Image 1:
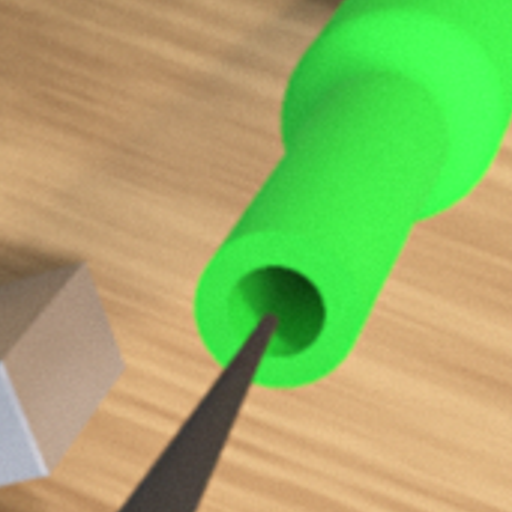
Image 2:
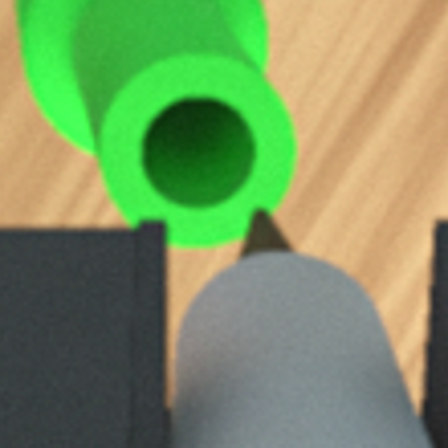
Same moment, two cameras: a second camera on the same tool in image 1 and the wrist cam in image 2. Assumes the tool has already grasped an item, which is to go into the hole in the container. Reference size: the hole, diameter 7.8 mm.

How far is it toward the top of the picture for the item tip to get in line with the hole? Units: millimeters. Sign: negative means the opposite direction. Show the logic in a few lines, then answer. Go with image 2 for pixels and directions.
Tip at (260, 216), hole at (198, 152)
Gap along the axis ≈ 9.3 mm
Pushed straight in, it lands at (243, 185)
Its miss has a component of 33.8 px toward the bottom of the picture
Scale that way ≈ 14.7 px/mm
Offset = 33.8 / 14.7 = 2.3 mm
So: +2.3
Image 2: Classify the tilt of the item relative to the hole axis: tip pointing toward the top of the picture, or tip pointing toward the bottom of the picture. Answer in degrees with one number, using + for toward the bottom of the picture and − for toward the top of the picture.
+4
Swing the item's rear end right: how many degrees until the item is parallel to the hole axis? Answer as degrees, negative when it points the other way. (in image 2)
+6
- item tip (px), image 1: (269, 320)
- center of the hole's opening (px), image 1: (275, 312)
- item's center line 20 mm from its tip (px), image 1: (181, 472)
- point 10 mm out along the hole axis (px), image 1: (244, 366)
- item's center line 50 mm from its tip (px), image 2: (289, 406)
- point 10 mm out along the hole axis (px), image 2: (213, 184)
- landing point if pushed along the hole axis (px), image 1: (298, 272)
